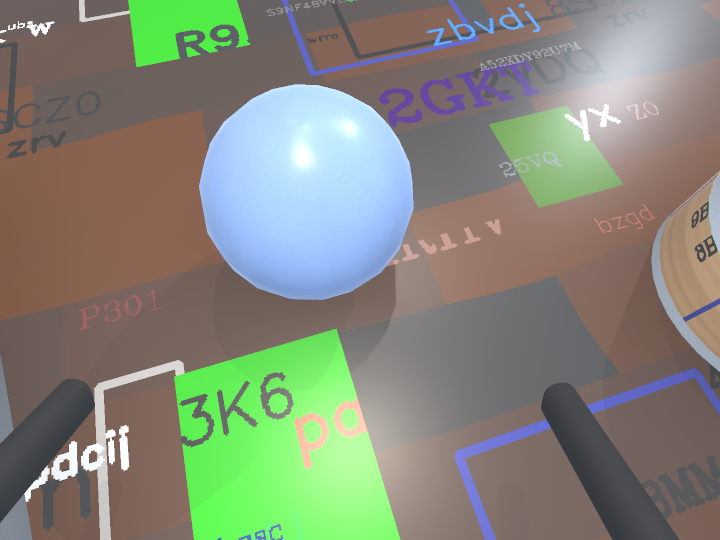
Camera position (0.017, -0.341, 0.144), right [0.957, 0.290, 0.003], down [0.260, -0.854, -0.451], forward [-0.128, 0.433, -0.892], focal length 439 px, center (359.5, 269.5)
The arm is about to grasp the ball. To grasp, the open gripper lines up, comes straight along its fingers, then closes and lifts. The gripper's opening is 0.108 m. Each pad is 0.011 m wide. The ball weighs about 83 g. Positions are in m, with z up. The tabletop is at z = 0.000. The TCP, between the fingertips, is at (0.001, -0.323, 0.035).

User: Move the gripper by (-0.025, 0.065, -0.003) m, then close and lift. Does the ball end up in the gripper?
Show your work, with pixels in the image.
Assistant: Open fingertips: (144, 175) and (481, 178)
Their height above the table: 0.032 m
Way in: clear.
The fingers overlap it by 0.038 m from their tips.
Width at the pads: 0.063 m
Once gripped, the pads press on it head-on.
Weight: about 83 g
Center of mass: (309, 197)
The pads can hold that.
Answer: Yes
